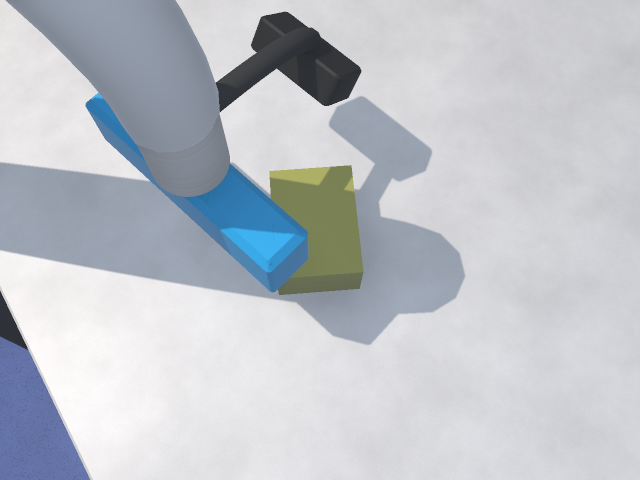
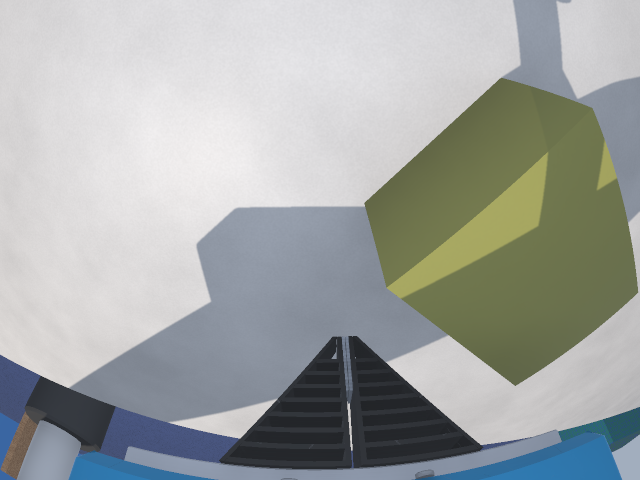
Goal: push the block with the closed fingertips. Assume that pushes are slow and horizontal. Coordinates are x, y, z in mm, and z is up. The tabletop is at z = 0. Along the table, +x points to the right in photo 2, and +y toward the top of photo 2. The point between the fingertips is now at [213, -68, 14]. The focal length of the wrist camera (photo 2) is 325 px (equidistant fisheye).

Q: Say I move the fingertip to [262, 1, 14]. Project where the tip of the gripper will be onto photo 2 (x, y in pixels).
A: [522, 176]

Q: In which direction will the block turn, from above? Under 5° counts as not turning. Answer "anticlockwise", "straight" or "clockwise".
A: clockwise

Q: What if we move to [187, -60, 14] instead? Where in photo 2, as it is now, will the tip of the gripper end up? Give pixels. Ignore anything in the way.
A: [272, 331]

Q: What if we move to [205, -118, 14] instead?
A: [320, 405]

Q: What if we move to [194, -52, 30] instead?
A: [285, 353]
